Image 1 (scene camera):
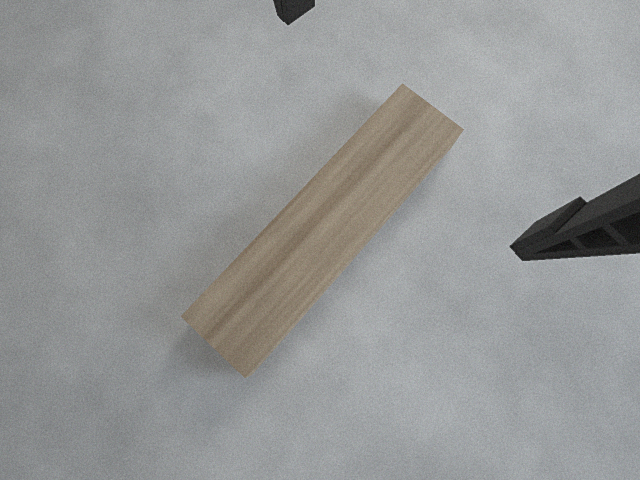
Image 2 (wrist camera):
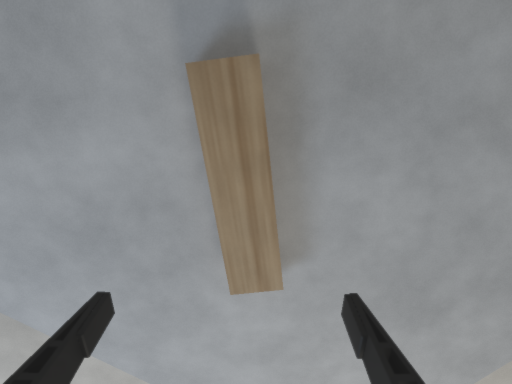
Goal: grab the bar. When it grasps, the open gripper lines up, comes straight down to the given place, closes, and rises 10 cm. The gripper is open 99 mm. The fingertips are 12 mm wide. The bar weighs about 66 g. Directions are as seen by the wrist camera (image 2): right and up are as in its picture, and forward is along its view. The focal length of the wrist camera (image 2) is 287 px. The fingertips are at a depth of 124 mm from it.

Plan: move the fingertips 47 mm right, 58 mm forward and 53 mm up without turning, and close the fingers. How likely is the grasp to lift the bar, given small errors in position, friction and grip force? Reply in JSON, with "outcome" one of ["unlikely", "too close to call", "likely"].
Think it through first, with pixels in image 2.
Open fingertips: [233, 183] and [388, 184]
Their height above the table: 8 mm
Way in: a finger hits the bar at [229, 198].
Answer: {"outcome": "unlikely"}

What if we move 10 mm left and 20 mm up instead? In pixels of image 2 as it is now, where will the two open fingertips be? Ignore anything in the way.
[89, 255] and [319, 257]

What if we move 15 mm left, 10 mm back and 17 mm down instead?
[63, 355] and [313, 356]

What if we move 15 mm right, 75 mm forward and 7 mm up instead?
[189, 250] and [332, 252]

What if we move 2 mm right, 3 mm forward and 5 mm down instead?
[121, 310] and [343, 311]

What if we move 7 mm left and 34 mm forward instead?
[130, 278] and [310, 279]

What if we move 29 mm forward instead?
[140, 281] and [325, 282]

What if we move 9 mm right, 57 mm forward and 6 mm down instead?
[172, 277] and [328, 278]

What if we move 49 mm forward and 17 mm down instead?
[153, 299] and [317, 300]
